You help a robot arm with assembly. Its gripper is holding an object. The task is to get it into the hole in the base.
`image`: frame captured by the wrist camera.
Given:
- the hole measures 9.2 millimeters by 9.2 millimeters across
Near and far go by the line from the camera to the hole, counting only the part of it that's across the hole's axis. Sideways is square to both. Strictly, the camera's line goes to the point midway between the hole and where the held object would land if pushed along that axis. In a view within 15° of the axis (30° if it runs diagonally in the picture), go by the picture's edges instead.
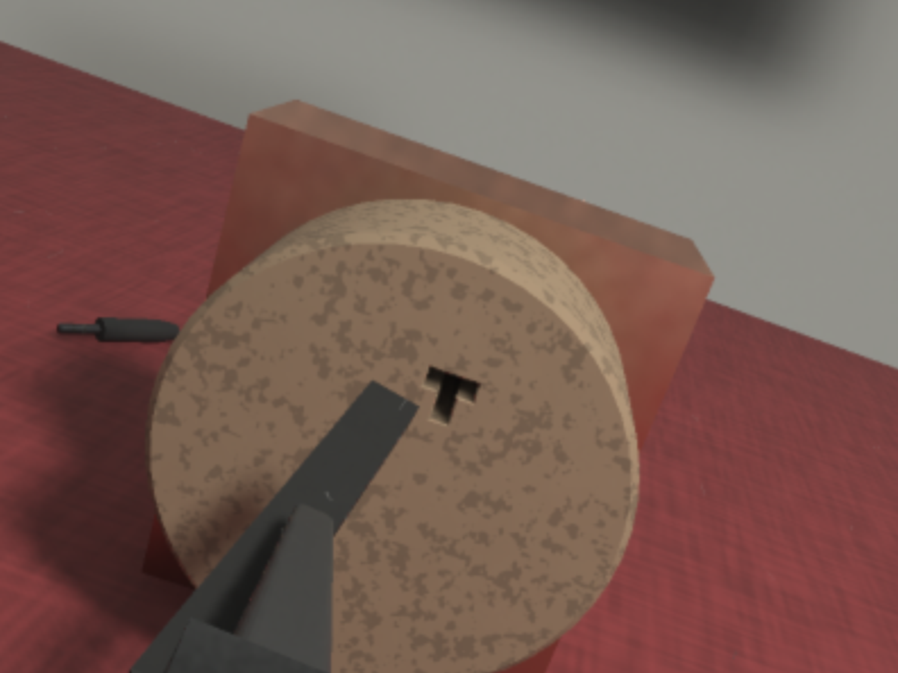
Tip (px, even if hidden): [385, 413]
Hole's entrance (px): [446, 399]
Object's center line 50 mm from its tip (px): [265, 574]
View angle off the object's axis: 28°
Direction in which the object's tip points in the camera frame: [0.19, -0.41, 0.89]
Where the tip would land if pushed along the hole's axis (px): [402, 375]
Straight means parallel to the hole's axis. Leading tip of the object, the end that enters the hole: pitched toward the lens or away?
Toward the lens
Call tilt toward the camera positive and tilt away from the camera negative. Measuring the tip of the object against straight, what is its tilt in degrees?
+5°
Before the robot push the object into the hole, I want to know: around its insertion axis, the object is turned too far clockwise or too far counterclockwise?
Too far clockwise
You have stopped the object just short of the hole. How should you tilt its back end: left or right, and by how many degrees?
Right, 6°
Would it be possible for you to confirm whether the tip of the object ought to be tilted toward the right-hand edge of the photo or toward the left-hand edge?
It ought to be tilted toward the left-hand edge.
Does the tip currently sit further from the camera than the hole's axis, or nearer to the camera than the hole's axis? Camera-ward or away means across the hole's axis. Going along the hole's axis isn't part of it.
Nearer
